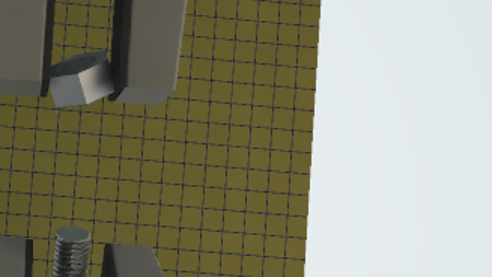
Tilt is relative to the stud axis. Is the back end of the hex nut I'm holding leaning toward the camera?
Yes.
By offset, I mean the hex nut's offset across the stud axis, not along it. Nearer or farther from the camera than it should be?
farther
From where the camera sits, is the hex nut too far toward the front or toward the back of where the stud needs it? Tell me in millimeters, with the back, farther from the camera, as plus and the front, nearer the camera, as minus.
+3.8 mm
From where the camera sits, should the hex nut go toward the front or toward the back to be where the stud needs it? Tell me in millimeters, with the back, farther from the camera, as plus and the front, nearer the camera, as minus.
-3.8 mm
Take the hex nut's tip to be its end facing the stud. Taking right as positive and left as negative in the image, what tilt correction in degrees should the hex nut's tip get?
-21°
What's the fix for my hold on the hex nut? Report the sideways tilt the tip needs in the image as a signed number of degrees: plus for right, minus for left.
-21°
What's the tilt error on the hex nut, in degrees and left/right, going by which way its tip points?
21° right
